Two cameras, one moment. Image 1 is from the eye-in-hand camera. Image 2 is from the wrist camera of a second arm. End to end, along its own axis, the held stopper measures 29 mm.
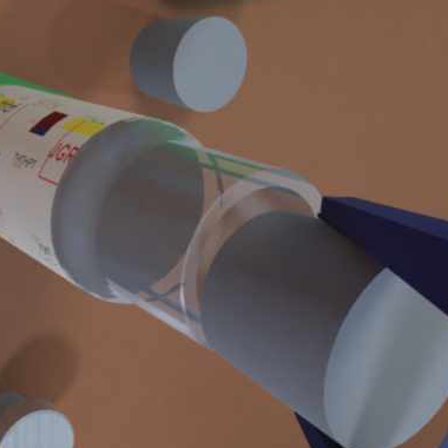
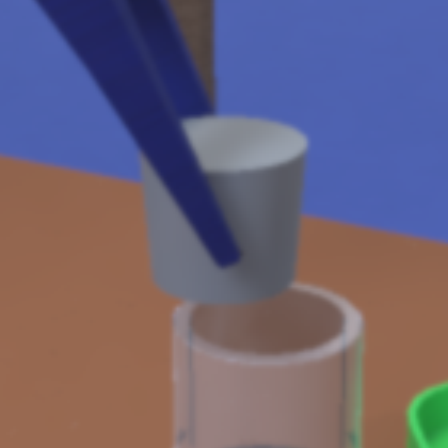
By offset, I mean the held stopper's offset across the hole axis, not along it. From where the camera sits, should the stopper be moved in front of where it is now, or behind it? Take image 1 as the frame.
behind
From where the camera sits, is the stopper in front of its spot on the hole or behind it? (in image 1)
in front
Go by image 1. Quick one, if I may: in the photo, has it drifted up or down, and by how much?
Down, 3.7 mm
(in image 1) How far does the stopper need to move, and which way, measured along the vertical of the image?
3.7 mm toward the top
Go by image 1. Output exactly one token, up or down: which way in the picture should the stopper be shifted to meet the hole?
up
